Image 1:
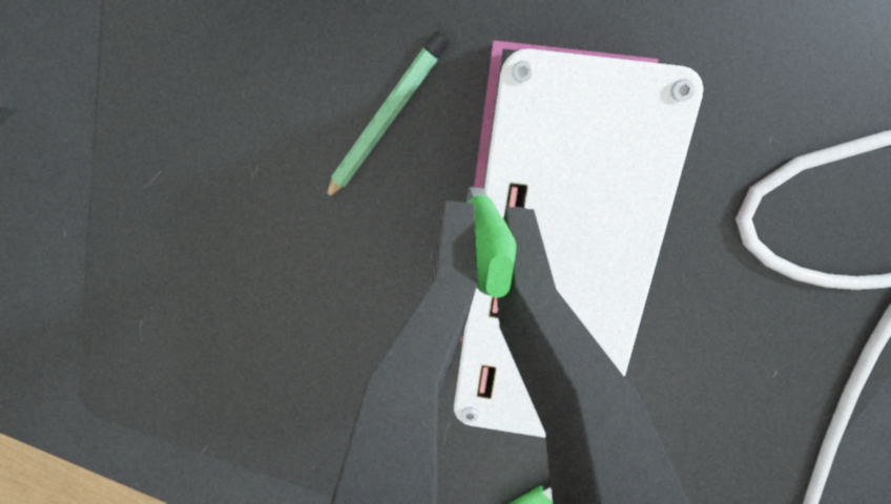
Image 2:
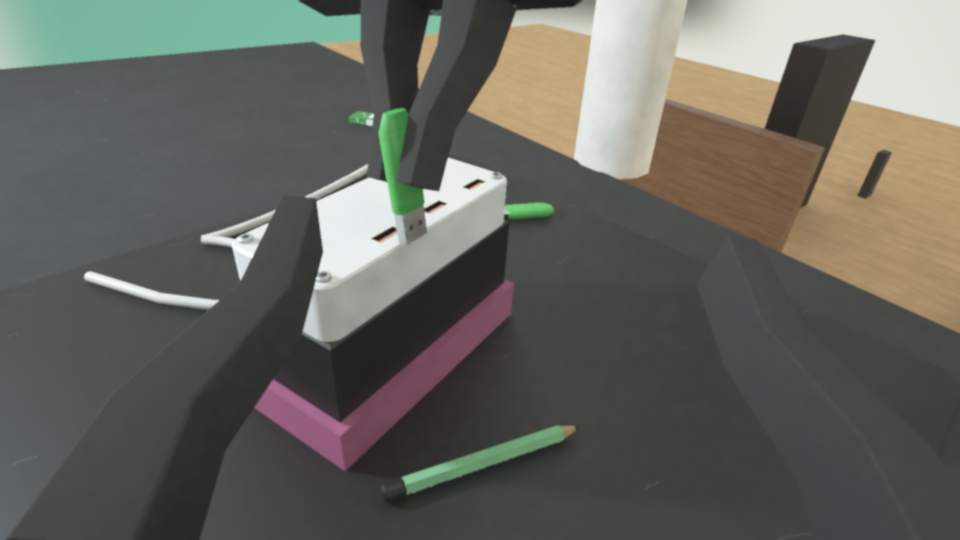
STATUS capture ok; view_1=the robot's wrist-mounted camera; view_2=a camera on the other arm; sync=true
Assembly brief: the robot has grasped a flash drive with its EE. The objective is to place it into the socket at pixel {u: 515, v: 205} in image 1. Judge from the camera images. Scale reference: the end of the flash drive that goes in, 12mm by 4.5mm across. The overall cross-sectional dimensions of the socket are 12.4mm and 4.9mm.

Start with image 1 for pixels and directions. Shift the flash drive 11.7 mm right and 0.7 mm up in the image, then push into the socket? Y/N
No. Swing the flash drive's tail end 9° left, pivoting on its tip. Then make that move, and slide it straight in.
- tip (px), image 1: (473, 208)
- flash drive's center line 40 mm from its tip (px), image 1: (494, 263)
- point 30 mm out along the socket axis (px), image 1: (518, 238)
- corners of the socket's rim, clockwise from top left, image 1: (510, 182), (527, 185), (520, 227), (503, 225)
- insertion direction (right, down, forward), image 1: [0.10, -0.34, 0.94]
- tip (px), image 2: (413, 238)
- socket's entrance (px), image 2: (386, 234)
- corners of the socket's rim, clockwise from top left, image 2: (370, 238), (392, 226), (402, 230), (380, 242)
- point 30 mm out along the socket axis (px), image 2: (383, 160)
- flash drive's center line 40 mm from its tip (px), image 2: (397, 131)
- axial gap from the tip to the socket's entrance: 1.6 mm
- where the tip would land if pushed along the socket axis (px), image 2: (413, 241)
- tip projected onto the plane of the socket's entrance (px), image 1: (473, 206)
